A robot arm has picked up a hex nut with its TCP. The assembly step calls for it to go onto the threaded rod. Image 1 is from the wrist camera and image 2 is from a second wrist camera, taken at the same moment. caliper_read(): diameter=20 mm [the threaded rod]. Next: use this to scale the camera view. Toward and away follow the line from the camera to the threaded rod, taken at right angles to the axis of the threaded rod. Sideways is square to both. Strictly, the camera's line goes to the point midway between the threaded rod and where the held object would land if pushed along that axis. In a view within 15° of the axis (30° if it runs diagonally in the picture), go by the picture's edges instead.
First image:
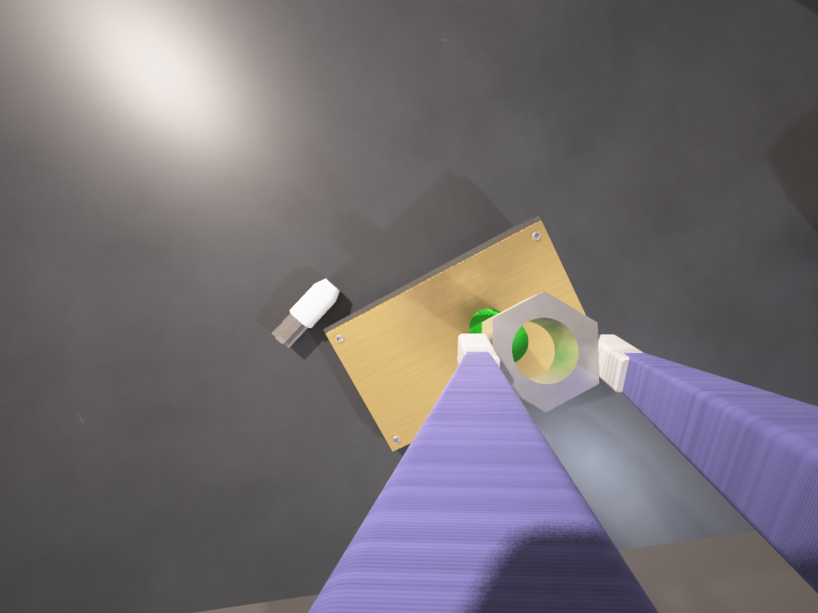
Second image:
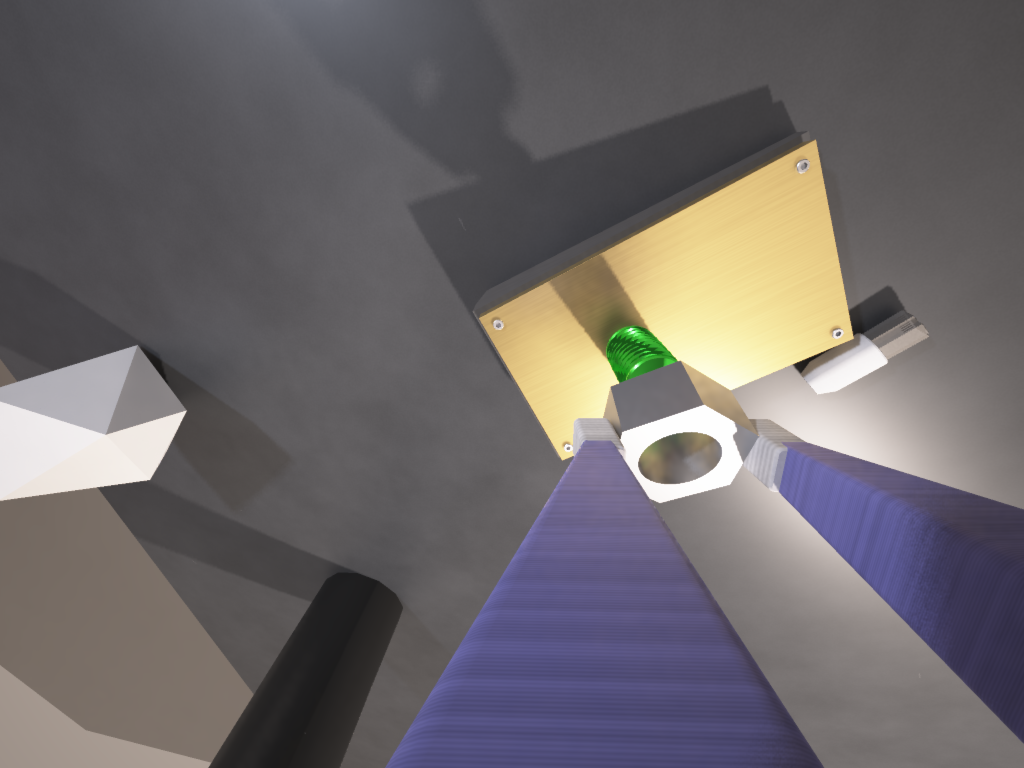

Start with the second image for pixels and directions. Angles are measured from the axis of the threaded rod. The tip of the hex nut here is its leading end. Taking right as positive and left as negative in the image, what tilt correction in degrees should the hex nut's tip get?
-8.6°

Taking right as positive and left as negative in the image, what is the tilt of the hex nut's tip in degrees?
8.6°

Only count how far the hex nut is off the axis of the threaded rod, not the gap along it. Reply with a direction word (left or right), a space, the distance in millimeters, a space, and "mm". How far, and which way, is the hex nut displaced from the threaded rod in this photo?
left 3.4 mm

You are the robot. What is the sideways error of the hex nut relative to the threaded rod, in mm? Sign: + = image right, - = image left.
-3.4 mm

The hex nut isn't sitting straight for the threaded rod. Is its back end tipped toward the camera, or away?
Away
